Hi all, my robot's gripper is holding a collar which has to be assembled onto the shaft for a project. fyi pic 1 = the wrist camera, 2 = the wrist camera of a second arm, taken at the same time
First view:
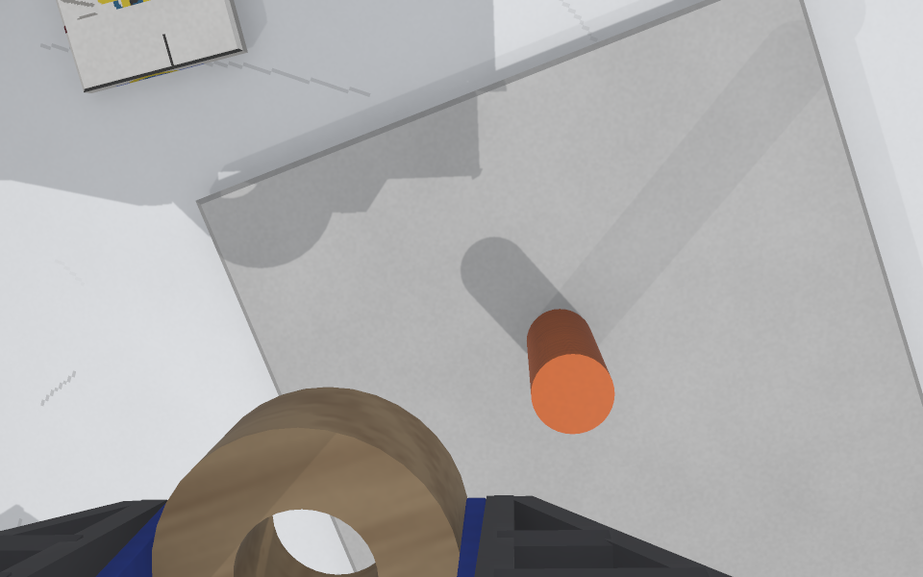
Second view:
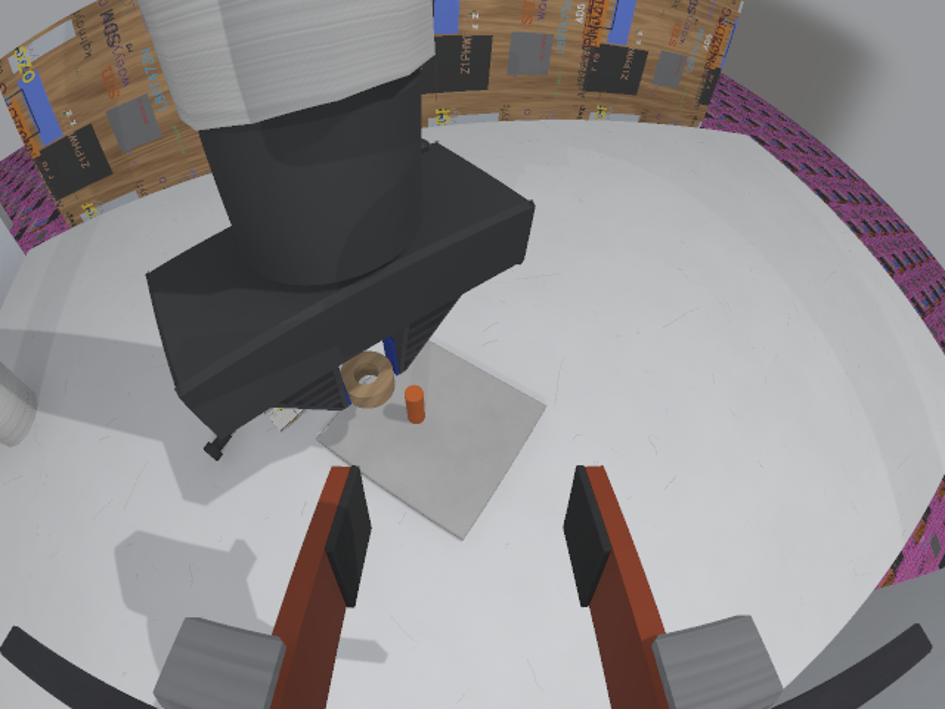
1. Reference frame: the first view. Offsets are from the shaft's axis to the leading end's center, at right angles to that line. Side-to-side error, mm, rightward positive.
-23.1 mm
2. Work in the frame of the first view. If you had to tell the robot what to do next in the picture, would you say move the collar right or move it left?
I'd say move it right.
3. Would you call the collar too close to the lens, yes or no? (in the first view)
No
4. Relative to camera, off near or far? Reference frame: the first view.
Far
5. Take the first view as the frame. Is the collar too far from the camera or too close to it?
Too far from the camera, by 3.8 mm.
